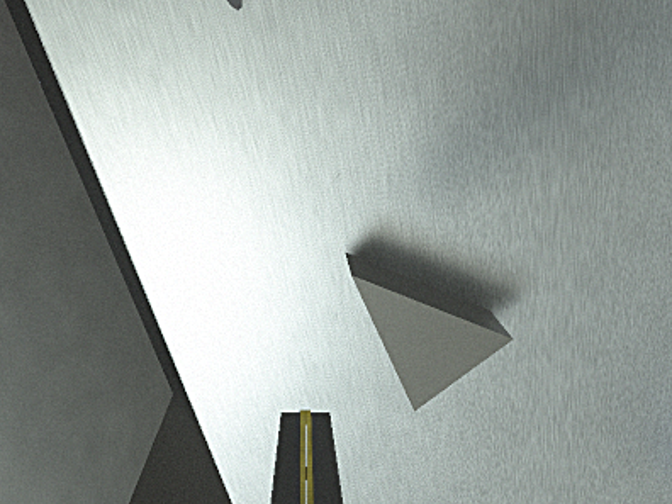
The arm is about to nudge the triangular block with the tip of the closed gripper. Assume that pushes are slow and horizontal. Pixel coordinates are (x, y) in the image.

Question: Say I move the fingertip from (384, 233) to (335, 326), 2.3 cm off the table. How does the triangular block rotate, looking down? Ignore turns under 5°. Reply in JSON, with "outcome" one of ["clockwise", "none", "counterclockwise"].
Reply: {"outcome": "counterclockwise"}
